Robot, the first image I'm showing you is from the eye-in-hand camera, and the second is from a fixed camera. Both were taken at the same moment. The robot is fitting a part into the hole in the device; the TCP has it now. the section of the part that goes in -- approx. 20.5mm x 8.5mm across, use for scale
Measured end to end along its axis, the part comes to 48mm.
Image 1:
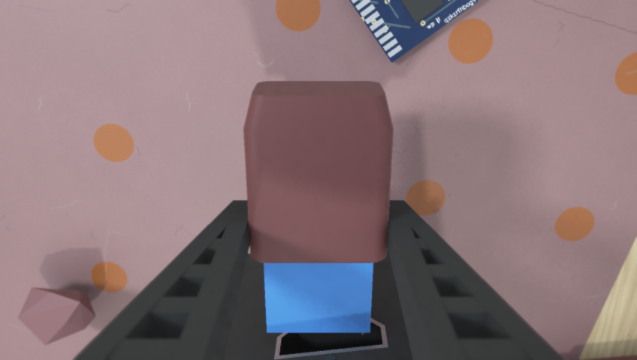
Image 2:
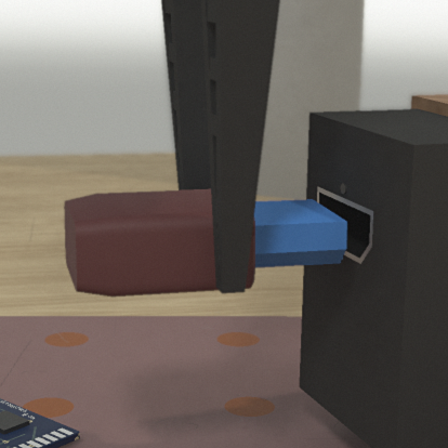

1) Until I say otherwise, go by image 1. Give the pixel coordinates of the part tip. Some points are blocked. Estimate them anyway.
(318, 320)
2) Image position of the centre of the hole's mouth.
(330, 335)
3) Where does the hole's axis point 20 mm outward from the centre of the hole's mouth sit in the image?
(316, 252)
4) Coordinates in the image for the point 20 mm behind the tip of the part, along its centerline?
(318, 233)
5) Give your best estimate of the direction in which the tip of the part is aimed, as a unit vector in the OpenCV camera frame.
[0.00, 0.93, 0.37]
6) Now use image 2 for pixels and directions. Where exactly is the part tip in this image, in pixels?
(329, 231)
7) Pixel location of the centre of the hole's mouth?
(343, 226)
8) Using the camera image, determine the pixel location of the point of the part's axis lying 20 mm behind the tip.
(225, 236)
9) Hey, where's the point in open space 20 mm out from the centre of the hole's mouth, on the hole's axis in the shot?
(246, 233)
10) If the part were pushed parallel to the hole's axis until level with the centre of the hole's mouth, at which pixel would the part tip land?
(347, 230)
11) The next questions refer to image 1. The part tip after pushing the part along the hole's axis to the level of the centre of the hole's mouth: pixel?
(321, 335)
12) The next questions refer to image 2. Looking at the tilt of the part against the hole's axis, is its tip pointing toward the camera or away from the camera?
Toward
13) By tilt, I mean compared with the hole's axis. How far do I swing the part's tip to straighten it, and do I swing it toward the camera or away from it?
8°, away from the camera
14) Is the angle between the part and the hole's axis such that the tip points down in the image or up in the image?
Down
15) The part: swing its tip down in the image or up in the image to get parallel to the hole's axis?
Up
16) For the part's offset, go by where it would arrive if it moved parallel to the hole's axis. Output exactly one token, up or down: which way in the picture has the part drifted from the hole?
down
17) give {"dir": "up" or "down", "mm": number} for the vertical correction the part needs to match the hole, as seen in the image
{"dir": "up", "mm": 0.9}
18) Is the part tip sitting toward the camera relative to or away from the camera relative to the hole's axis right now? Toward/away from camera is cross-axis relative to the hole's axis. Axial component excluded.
Toward
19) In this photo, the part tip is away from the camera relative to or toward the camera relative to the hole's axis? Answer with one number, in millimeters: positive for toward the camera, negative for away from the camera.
1.8
